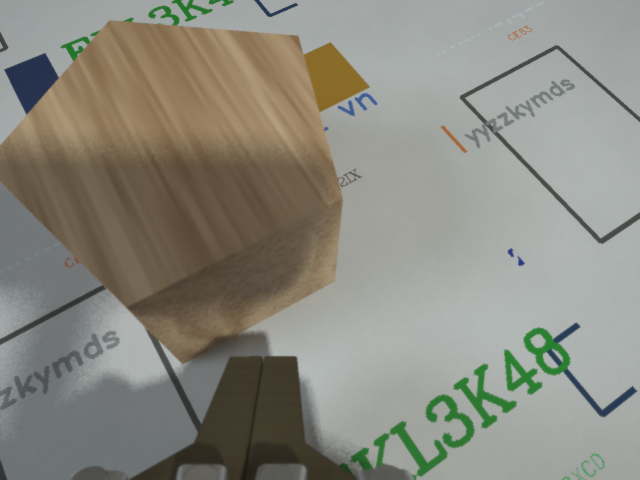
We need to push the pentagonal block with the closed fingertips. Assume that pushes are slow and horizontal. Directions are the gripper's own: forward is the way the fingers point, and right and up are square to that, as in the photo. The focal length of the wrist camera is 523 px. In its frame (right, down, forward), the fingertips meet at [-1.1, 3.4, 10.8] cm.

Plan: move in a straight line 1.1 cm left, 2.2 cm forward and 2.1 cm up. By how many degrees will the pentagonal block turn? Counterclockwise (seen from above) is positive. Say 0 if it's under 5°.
0

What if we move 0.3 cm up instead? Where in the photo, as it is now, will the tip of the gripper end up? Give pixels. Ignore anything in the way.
[264, 393]

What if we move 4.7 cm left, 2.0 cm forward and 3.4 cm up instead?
[55, 220]

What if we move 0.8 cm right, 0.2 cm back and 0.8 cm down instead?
[304, 444]
